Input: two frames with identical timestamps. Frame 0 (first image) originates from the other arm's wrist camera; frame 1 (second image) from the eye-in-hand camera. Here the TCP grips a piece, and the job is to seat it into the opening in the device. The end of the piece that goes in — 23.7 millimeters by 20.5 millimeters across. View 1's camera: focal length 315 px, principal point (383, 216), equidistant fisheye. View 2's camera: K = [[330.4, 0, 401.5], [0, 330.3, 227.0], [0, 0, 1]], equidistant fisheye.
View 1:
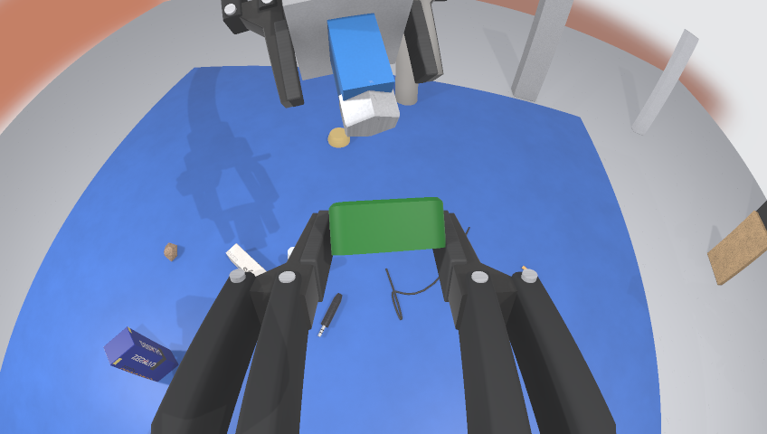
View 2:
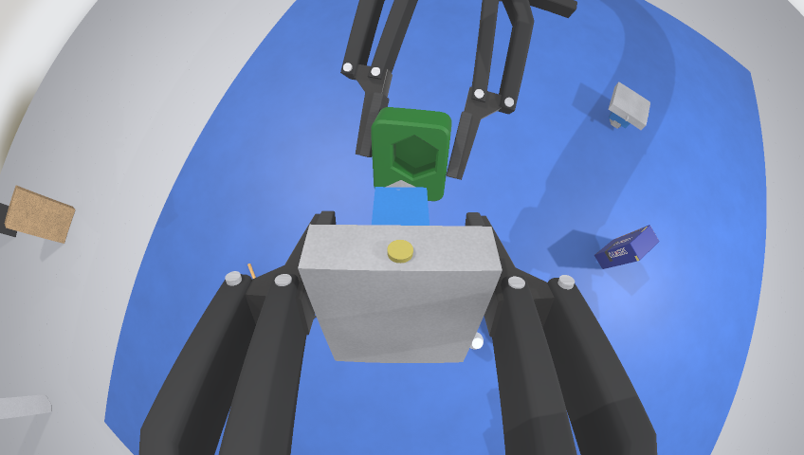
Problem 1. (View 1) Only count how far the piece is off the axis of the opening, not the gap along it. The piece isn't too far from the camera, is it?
Yes, it is.
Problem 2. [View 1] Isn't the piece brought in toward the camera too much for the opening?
No
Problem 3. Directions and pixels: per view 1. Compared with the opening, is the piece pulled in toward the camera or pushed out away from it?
Pushed out
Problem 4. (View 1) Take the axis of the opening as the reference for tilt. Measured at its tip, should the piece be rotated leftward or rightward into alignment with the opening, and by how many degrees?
Leftward, 10°
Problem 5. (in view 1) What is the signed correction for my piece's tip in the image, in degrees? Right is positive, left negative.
-10°
